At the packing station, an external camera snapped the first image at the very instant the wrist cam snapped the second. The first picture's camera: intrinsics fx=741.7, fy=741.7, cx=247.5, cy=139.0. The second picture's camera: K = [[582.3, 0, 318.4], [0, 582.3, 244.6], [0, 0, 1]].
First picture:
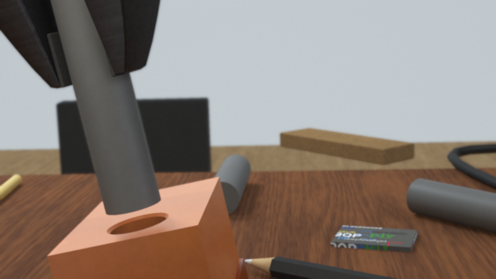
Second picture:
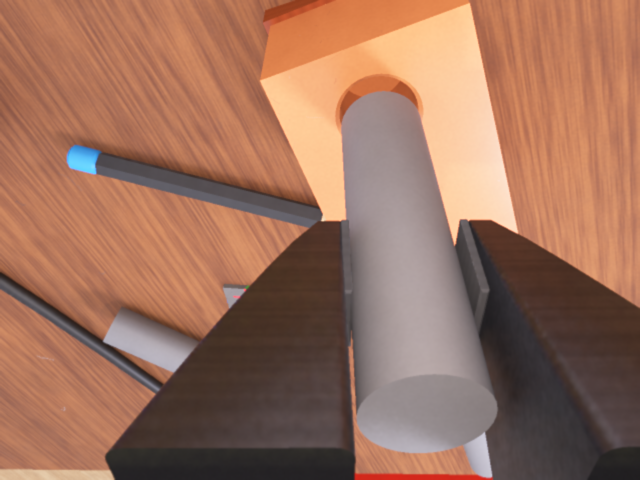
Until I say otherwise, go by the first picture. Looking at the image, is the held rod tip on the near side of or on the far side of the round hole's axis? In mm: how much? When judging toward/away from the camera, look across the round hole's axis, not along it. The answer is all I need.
Far side, 0.1 mm

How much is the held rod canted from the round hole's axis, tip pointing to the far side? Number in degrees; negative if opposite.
-1
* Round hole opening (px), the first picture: (137, 223)
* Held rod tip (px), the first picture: (133, 206)
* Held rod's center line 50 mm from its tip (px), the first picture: (90, 36)
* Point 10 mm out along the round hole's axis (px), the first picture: (129, 190)
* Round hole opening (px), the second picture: (379, 115)
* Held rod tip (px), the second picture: (381, 128)
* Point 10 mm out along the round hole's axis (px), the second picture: (383, 139)
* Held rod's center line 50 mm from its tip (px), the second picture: (409, 308)
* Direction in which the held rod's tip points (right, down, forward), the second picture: [0.00, -0.66, 0.76]
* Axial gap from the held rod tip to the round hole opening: 5.2 mm
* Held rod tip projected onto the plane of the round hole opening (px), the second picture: (379, 116)
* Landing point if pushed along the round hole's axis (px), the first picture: (138, 223)
